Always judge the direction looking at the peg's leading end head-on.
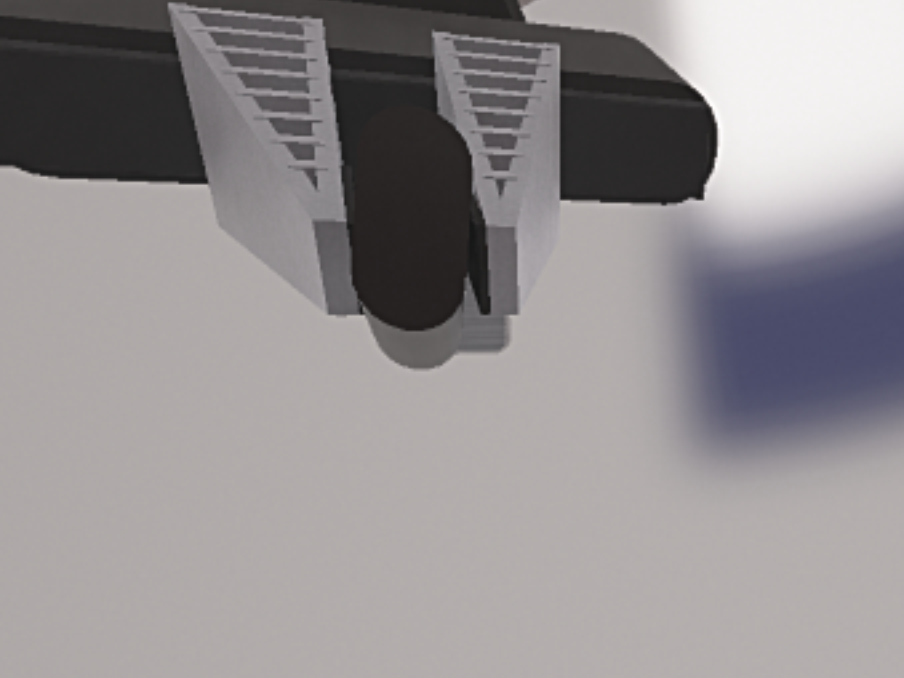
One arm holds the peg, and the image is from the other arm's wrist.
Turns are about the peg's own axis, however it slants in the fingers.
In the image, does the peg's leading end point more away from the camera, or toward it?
Toward
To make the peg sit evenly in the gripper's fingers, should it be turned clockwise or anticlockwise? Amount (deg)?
Anticlockwise, 11°
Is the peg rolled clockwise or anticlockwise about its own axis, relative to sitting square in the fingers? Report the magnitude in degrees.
Clockwise, 11°
